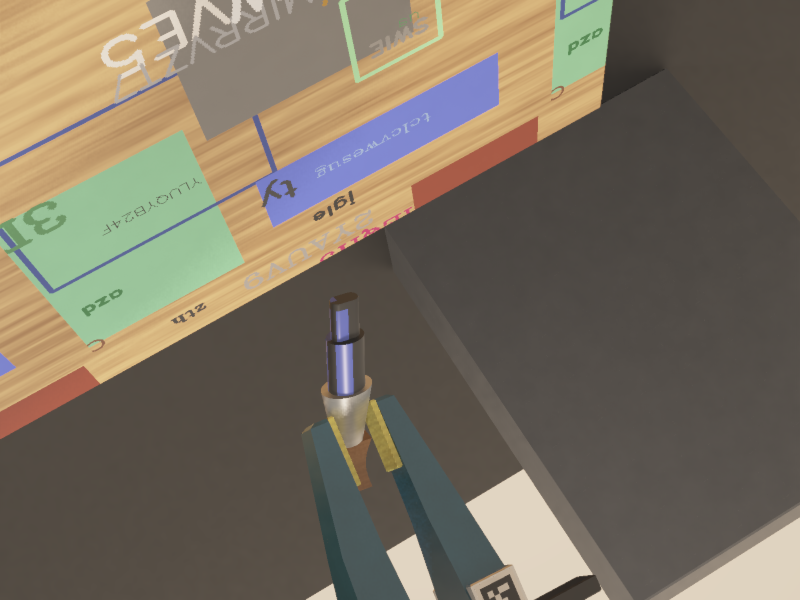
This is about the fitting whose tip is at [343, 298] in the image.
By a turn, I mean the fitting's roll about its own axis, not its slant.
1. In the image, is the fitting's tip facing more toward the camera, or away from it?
toward
